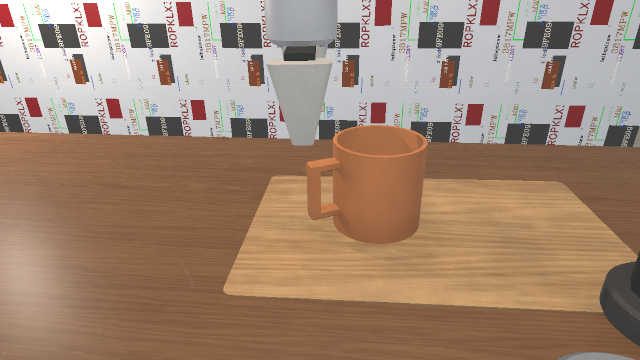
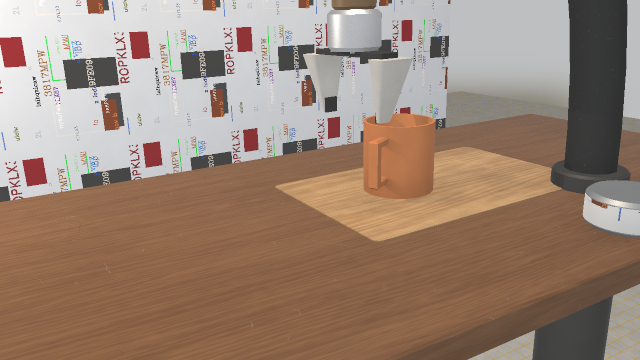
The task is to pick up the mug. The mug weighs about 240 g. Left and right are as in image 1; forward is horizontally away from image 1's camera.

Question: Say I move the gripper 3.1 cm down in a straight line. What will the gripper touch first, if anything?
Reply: Nothing
